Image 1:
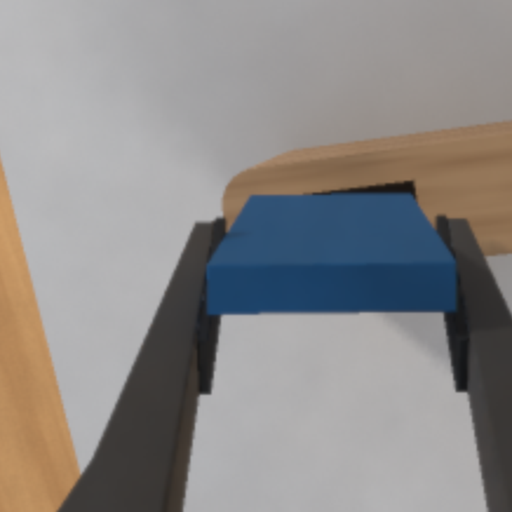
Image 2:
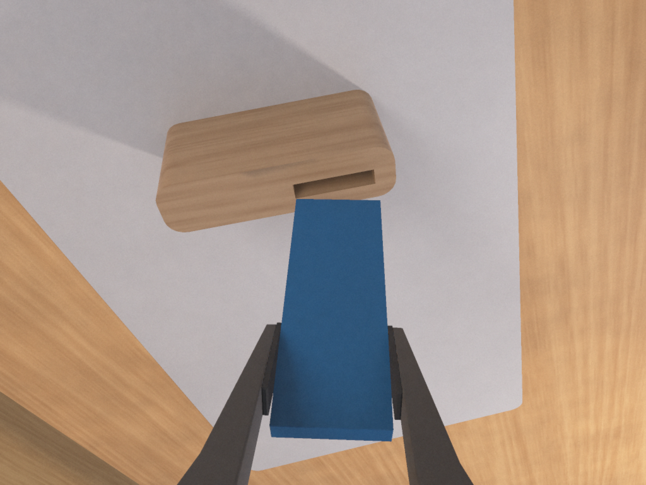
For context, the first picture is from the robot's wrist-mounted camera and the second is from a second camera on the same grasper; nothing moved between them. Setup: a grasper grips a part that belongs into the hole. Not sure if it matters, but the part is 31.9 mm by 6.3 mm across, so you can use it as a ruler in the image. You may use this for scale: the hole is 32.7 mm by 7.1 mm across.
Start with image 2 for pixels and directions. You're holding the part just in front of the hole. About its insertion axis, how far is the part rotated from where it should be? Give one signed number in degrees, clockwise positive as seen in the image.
+7°
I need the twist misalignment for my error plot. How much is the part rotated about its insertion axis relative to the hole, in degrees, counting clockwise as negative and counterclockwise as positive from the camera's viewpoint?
-7°
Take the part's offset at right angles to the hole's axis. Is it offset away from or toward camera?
Away
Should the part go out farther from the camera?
No
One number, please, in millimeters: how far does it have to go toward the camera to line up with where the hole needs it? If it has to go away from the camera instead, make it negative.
+1 mm
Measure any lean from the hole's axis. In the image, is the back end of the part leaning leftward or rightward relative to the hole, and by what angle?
Leftward, 9°
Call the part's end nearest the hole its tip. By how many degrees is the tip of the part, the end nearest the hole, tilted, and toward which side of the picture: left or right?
9° to the right
